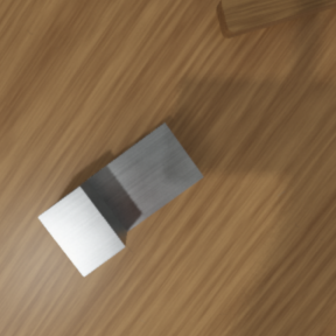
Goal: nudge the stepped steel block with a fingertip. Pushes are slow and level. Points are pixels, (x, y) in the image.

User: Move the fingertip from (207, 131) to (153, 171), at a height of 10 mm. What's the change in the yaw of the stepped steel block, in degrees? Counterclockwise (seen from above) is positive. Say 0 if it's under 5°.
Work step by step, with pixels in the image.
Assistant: In the image, it goes mostly left.
The center of mass is at (110, 204).
The push's line passes through the center of mass.
Pushing left, through the center of mass, slides it with almost no turn.
Answer: 0
